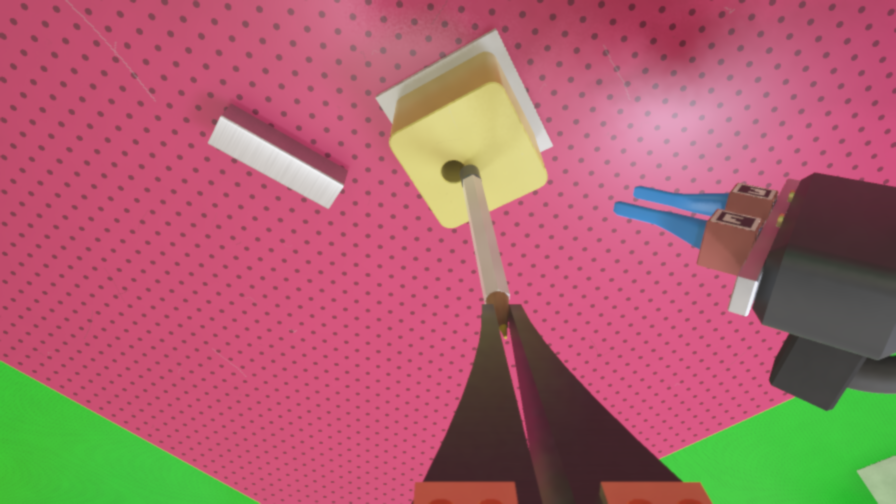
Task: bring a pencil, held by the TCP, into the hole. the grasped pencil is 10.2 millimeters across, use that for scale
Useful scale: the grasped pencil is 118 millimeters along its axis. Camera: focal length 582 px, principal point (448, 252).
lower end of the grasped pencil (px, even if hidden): (469, 172)
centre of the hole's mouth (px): (453, 171)
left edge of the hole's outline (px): (441, 172)
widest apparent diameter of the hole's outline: 25 px
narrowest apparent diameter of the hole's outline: 22 px
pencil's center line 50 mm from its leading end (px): (481, 227)
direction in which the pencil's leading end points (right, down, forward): [-0.07, -0.59, 0.81]
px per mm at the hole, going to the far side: 1.8
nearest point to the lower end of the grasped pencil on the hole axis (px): (453, 174)
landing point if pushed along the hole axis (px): (469, 170)
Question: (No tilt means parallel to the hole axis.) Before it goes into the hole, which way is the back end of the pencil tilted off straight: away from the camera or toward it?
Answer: The back end is tilted 2° away from the camera.
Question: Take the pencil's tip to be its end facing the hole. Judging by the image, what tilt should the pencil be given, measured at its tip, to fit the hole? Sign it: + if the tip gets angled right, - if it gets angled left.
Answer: 4°
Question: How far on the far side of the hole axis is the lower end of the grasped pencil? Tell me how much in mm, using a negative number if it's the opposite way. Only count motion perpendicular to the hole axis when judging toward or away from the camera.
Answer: 0
